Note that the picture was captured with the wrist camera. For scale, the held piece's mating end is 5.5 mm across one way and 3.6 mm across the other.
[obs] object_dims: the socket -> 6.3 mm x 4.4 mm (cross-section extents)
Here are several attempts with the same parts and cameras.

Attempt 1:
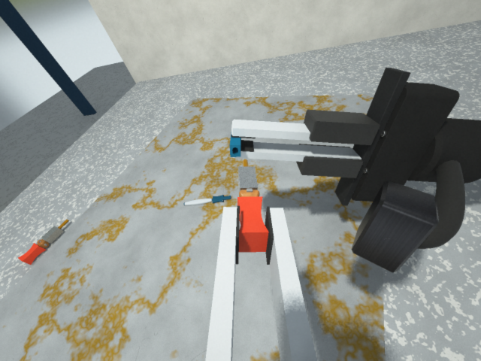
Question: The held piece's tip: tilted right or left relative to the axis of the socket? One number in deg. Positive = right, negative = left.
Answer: -3

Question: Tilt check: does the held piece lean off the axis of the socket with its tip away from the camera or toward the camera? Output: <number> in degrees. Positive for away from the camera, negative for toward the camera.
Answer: 0

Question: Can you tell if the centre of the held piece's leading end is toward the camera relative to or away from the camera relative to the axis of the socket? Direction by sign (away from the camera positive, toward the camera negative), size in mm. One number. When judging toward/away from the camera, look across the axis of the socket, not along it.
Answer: 5

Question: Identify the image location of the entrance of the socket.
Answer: [235, 151]

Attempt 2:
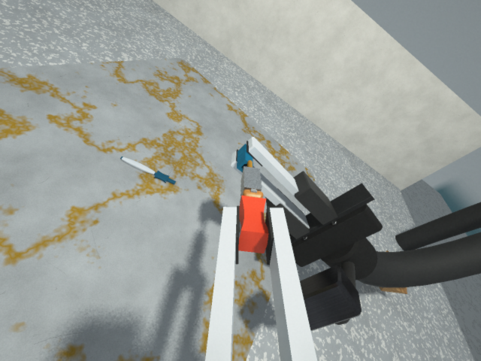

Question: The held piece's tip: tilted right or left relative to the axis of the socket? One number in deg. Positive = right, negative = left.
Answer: 0

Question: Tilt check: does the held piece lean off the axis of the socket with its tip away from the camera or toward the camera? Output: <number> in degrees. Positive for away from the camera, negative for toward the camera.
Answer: 0

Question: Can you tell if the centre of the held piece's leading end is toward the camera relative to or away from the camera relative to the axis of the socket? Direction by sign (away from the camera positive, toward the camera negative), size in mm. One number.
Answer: -4

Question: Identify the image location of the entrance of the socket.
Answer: [244, 167]

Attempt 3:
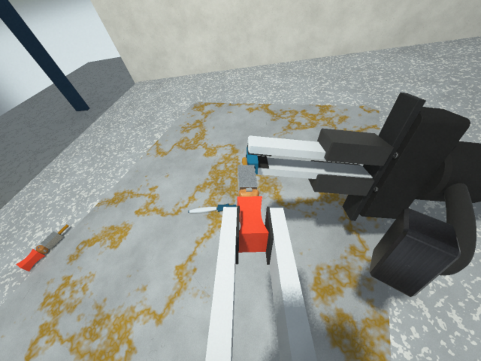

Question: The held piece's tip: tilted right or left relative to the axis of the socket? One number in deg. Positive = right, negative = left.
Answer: -2

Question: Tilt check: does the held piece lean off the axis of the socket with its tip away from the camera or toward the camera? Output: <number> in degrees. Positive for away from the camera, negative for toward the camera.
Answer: -2

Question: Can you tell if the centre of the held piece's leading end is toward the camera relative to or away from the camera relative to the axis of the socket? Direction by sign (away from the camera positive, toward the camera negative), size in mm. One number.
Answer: -9

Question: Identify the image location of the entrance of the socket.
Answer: [252, 169]

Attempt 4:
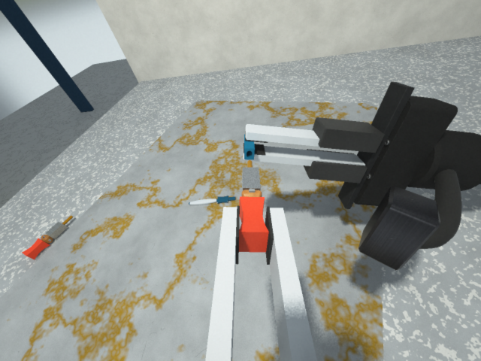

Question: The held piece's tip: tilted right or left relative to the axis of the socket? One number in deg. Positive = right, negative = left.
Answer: 0

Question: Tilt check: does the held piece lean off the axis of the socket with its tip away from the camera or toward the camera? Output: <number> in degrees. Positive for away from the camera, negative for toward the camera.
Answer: 0

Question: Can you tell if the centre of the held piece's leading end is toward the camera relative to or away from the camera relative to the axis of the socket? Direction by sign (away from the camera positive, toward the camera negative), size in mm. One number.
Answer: 0

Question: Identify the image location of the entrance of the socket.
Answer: [249, 154]

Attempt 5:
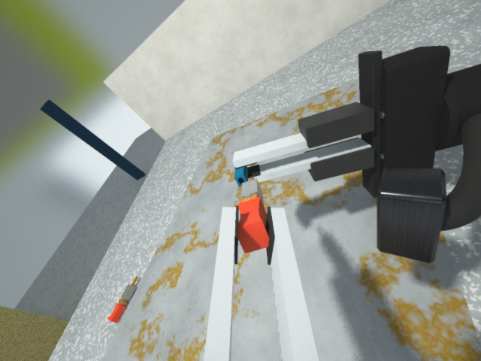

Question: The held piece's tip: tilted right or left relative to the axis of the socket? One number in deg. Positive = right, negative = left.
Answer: 1

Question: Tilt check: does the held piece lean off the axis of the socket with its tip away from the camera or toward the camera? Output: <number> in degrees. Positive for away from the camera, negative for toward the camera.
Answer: 9

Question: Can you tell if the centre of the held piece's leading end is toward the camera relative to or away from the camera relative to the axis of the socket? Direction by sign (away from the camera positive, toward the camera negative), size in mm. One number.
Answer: -4

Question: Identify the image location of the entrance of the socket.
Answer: [241, 181]

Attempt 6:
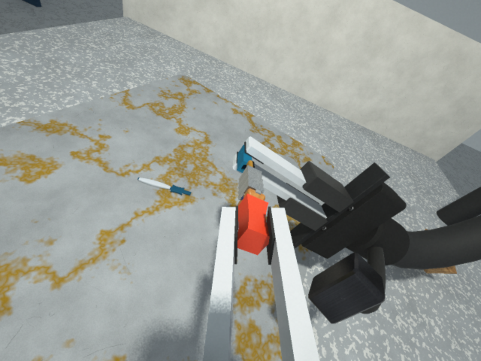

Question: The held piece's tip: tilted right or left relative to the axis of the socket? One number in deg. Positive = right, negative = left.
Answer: 0

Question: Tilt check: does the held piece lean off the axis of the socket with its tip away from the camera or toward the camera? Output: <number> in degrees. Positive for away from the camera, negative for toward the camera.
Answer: 0

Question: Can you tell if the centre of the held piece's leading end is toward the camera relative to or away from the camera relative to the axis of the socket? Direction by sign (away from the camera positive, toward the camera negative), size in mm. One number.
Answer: -6

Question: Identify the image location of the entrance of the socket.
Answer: [244, 167]

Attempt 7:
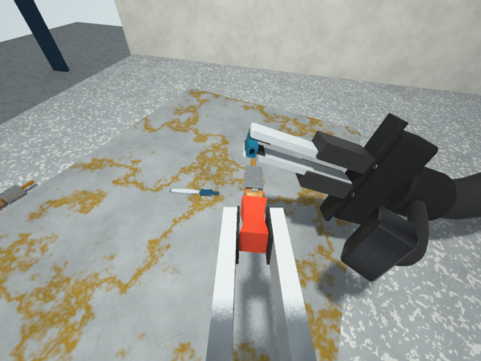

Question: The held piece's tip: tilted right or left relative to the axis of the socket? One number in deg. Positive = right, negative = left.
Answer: 2

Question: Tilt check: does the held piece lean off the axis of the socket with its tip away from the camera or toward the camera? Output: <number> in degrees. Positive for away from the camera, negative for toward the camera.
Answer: -2

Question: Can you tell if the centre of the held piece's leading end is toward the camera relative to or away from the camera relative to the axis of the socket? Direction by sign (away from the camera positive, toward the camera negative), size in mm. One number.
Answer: -1

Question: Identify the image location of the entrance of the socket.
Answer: [251, 152]

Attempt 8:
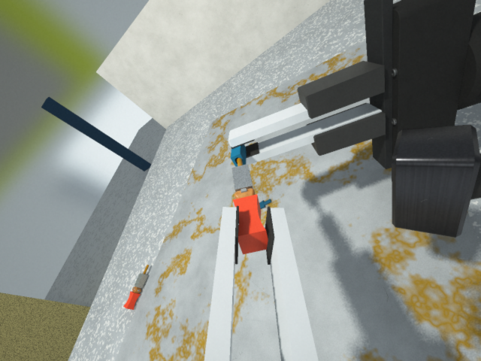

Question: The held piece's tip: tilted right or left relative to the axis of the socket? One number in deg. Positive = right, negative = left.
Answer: -6

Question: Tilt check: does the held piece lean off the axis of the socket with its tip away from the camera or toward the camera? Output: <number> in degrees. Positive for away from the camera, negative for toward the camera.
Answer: -2

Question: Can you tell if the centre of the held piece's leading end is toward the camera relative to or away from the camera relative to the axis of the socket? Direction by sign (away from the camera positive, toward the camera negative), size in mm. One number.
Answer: -1

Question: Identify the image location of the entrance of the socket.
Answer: [238, 161]
